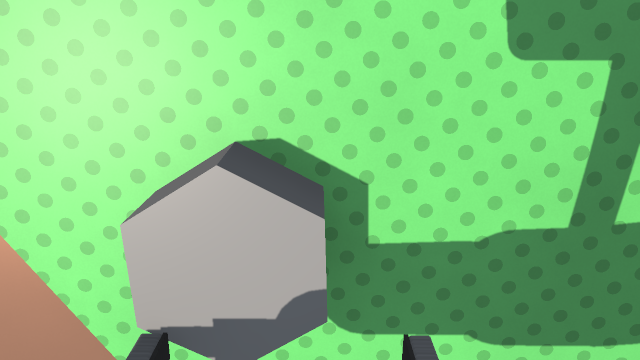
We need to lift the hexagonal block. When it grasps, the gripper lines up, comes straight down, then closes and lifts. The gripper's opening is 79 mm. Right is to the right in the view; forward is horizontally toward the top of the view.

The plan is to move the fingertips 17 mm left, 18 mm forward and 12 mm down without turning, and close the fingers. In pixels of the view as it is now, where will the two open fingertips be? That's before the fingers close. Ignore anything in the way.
[124, 279] and [350, 281]

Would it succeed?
Yes

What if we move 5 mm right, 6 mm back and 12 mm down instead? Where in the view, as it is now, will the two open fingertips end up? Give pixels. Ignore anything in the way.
[194, 337] and [409, 338]

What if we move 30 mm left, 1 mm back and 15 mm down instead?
[100, 320] and [314, 322]
